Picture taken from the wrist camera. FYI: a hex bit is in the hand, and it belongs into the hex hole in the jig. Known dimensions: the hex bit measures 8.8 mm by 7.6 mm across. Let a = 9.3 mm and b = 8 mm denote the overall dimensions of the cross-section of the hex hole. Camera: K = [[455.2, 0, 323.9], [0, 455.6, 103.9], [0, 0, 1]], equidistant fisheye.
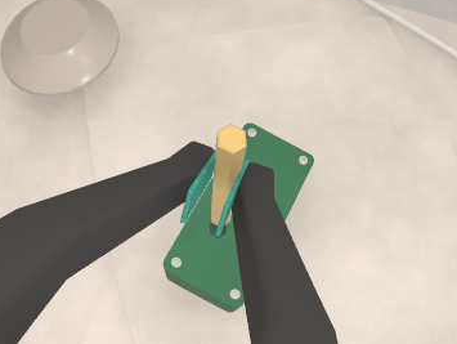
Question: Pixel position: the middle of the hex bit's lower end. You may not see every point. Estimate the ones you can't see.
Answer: [220, 217]

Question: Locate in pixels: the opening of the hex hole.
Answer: [218, 228]

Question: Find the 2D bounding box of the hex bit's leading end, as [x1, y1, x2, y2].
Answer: [212, 209, 228, 225]

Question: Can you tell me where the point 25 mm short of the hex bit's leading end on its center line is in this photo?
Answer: [223, 198]

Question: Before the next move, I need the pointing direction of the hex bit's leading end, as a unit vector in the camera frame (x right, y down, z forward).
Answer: [-0.25, 0.50, 0.83]

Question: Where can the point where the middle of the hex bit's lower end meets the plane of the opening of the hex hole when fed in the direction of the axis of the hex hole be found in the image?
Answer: [216, 231]

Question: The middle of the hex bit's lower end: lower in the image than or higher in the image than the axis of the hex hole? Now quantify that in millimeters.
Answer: 1.5 mm lower

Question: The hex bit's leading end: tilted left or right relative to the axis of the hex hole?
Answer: Right

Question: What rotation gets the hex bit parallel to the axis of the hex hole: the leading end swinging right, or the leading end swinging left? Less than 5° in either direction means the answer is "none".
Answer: none
